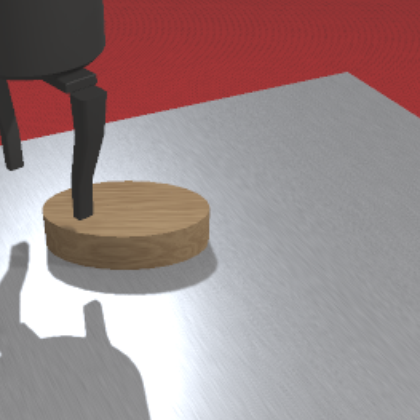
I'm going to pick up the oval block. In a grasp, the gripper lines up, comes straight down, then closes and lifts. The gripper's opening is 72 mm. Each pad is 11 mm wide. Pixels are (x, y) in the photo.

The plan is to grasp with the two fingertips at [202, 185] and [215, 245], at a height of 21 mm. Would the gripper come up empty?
Yes.
